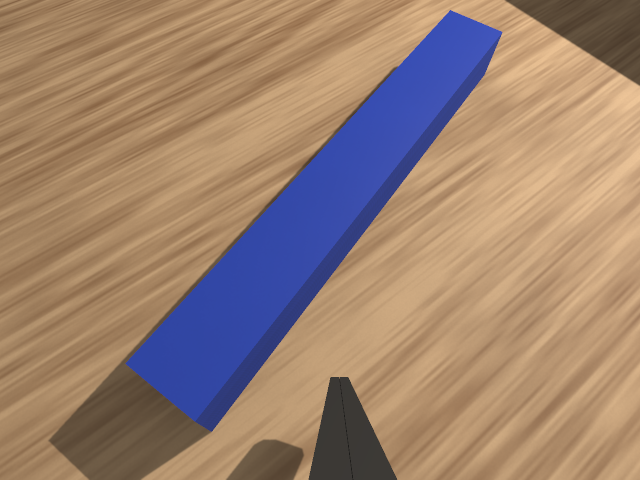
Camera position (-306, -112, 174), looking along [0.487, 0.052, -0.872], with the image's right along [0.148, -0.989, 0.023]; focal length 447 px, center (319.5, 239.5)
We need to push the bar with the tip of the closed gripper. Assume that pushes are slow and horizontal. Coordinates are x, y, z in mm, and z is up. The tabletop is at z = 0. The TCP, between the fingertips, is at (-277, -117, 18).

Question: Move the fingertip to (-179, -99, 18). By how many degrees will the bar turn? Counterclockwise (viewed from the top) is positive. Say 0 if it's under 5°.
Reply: -15
